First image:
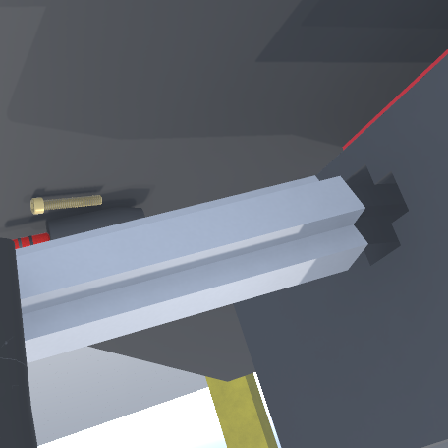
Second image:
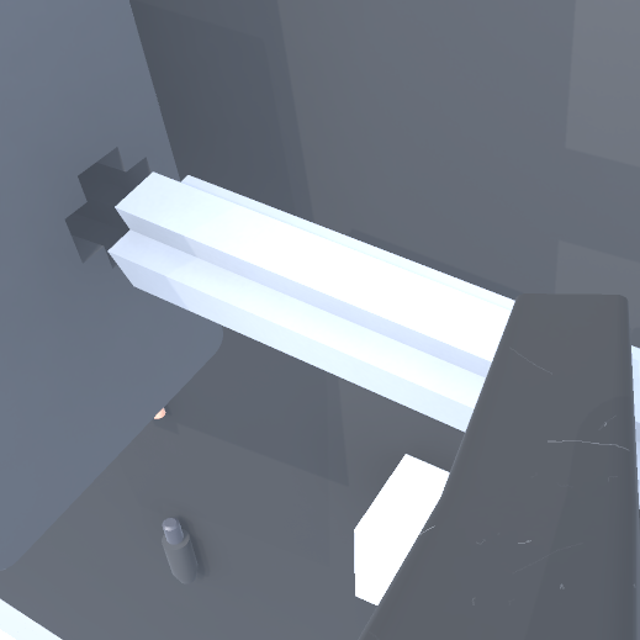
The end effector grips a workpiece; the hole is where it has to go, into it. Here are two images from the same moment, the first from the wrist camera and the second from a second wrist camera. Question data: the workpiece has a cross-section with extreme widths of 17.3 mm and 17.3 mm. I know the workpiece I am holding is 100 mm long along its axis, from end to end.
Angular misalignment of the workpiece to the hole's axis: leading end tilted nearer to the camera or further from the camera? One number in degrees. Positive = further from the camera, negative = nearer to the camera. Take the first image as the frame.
0
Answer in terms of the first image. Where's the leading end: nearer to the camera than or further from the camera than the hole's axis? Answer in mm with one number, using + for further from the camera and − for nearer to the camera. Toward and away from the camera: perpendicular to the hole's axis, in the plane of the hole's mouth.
-1
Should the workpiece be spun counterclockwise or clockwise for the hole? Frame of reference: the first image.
Clockwise
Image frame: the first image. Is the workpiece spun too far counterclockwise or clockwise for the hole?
Counterclockwise
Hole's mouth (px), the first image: (368, 215)
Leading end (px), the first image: (334, 221)
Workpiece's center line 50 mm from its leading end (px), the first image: (99, 284)
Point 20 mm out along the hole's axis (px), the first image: (281, 221)
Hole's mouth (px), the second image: (115, 209)
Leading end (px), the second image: (157, 228)
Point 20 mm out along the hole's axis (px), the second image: (227, 247)
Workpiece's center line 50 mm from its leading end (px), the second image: (424, 338)
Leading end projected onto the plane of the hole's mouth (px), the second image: (111, 213)
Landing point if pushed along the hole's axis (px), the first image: (370, 219)
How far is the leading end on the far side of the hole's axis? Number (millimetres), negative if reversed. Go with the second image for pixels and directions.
-1
